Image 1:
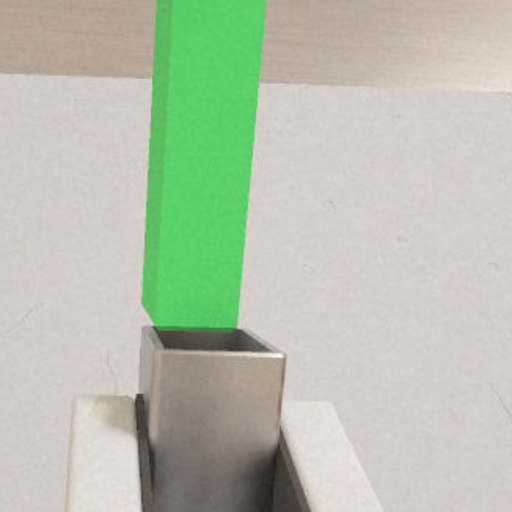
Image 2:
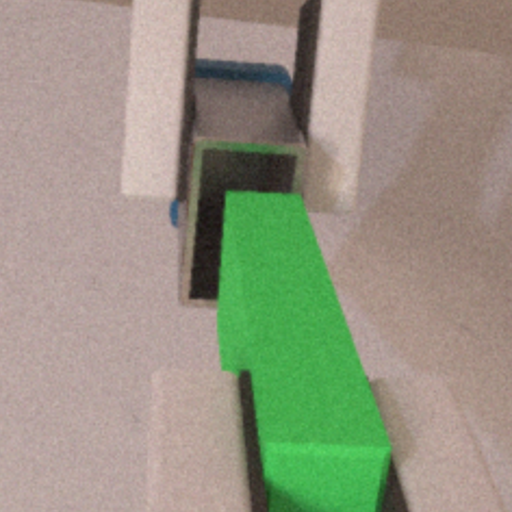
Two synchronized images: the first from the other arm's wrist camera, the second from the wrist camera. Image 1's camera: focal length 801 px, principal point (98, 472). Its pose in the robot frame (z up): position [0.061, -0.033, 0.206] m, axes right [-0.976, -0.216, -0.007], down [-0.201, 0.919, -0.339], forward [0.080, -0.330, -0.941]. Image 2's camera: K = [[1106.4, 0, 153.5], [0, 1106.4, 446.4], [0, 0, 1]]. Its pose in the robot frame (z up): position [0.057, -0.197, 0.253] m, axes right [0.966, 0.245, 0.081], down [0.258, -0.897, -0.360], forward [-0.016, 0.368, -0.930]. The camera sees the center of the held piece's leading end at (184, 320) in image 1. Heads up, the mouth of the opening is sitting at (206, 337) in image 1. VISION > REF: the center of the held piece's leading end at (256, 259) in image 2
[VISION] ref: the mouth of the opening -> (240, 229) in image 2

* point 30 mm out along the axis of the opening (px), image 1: (222, 122)
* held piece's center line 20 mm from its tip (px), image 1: (194, 182)
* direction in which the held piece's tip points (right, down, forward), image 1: [-0.03, 0.94, 0.33]
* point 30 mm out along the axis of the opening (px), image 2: (252, 306)
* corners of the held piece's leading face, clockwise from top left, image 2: (230, 194), (294, 197), (281, 320), (221, 317)
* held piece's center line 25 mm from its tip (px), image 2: (269, 318)
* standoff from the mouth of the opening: 2 mm
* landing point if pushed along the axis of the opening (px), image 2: (256, 254)
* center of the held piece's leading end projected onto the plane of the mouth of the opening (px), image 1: (184, 333)

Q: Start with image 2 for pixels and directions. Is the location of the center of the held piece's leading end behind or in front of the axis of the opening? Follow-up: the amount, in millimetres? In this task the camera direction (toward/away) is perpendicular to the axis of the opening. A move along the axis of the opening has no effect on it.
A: 5 mm behind

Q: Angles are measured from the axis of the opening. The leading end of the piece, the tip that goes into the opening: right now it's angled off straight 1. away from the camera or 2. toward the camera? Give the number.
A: 1

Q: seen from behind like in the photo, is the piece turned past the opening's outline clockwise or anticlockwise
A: anticlockwise

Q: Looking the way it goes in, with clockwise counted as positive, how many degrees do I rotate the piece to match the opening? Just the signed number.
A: +1.7

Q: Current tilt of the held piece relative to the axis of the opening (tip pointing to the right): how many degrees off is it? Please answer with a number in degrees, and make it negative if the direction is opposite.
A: -0.7

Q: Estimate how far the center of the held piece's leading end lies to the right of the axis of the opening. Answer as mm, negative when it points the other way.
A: 2

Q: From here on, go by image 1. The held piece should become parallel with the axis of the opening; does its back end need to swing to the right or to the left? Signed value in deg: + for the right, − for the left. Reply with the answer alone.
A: -0.3
